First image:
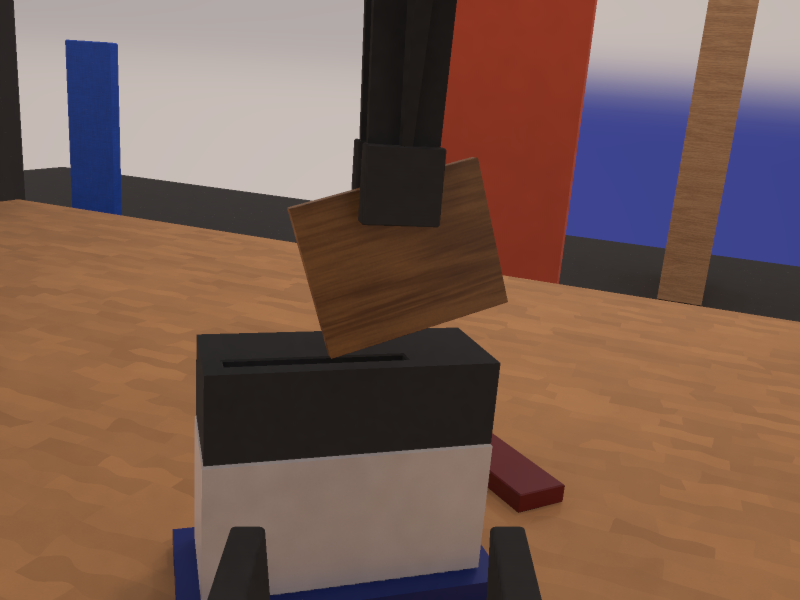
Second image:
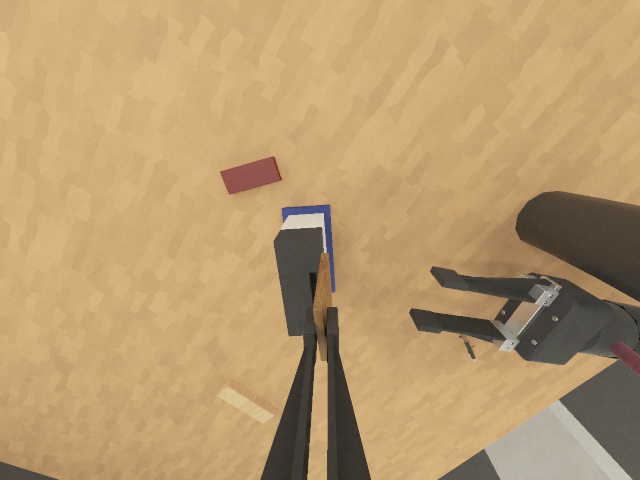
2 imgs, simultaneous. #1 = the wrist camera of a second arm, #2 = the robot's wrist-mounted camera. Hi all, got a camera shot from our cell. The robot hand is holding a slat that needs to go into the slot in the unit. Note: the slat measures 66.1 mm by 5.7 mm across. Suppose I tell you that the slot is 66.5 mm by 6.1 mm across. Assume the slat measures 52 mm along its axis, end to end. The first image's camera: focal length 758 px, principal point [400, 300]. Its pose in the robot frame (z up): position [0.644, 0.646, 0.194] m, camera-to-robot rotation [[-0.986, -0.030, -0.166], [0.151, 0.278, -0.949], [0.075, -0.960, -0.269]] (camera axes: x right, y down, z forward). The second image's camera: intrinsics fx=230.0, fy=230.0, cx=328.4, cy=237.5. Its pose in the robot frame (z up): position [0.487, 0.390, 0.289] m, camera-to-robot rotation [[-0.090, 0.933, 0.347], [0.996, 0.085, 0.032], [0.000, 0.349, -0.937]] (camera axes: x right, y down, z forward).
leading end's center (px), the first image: [419, 328]
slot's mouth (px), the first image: [317, 359]
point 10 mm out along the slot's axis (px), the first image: [318, 333]
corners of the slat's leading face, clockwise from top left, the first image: [328, 354], [501, 299], [508, 302], [331, 359]
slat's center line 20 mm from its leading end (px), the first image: [406, 274]
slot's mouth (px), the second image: [315, 302]
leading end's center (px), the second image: [327, 281]
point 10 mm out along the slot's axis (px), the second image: [315, 309]
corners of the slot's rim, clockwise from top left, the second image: [309, 273], [315, 272], [321, 329], [315, 329]
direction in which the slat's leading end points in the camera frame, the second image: [0.08, -0.61, 0.79]
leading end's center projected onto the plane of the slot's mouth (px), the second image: [327, 272]
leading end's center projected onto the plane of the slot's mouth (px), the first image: [415, 370]
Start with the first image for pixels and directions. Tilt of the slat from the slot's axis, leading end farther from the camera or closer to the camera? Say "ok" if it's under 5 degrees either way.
ok
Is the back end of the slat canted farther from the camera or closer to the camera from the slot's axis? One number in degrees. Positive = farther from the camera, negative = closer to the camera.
1
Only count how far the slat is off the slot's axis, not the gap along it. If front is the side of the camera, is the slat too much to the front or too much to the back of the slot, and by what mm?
Too much to the front, 4.1 mm.
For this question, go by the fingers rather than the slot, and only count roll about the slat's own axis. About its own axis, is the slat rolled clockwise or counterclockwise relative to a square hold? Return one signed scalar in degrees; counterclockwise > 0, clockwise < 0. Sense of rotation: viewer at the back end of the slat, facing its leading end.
3
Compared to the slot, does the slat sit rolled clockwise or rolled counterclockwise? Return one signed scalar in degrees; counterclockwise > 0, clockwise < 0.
-1
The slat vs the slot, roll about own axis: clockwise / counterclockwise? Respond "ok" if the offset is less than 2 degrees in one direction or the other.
ok
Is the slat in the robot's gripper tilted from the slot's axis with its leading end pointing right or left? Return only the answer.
right
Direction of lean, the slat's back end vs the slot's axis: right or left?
left
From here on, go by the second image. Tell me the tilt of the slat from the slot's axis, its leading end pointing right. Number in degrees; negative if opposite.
3
